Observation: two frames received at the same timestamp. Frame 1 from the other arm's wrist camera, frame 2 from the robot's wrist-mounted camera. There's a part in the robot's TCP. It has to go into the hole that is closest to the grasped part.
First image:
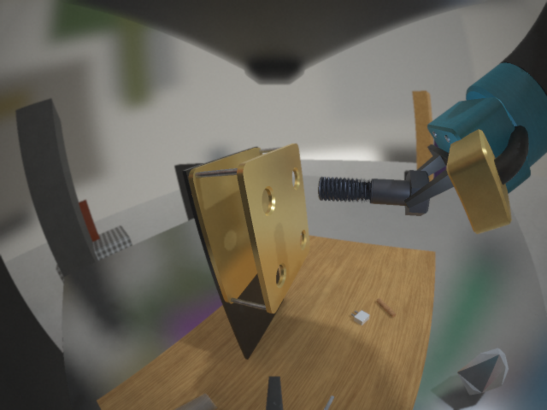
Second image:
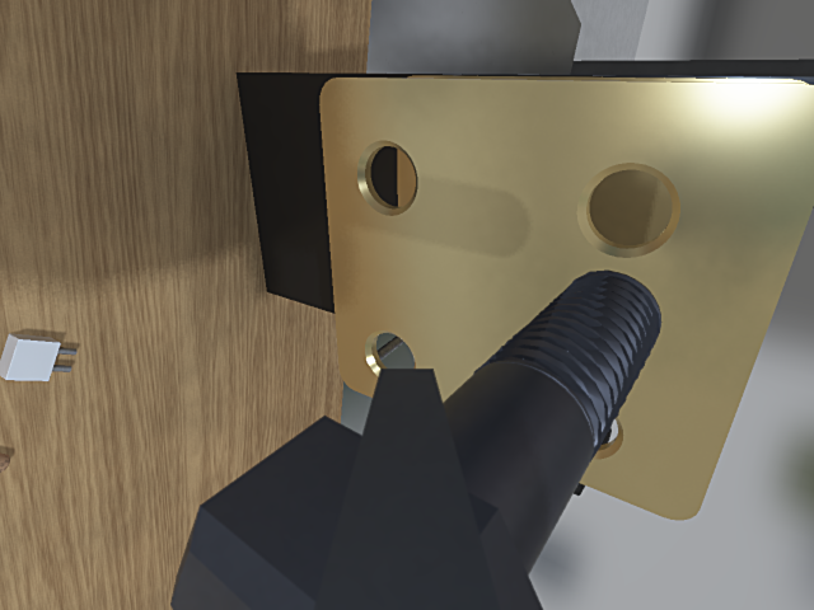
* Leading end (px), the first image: (320, 188)
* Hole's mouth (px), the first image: (268, 201)
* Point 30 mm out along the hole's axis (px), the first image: (303, 201)
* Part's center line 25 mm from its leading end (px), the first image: (351, 190)
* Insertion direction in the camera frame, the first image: [-0.91, 0.00, 0.42]
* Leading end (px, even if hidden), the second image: (609, 315)
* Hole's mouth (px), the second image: (625, 212)
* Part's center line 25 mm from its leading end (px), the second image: (564, 371)
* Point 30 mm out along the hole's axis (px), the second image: (598, 243)
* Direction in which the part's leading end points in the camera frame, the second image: [0.59, -0.35, 0.72]
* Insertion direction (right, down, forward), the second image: [0.54, -0.37, 0.76]
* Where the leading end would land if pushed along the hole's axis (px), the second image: (645, 254)
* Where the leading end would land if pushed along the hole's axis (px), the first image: (272, 189)
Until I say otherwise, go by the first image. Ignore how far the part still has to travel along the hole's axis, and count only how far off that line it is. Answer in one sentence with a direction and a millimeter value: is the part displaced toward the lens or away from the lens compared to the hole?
It is displaced 7.7 mm away from the lens.
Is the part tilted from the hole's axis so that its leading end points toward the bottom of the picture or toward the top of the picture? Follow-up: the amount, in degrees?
4° up
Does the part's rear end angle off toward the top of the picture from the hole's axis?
No
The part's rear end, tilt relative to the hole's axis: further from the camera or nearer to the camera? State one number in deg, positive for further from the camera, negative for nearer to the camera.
1
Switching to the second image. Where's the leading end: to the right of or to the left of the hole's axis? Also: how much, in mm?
6.8 mm right
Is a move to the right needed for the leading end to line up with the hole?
No
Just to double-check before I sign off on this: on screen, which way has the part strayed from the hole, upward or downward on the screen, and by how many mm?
Downward, 10.4 mm
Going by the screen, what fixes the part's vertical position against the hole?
Bring it higher
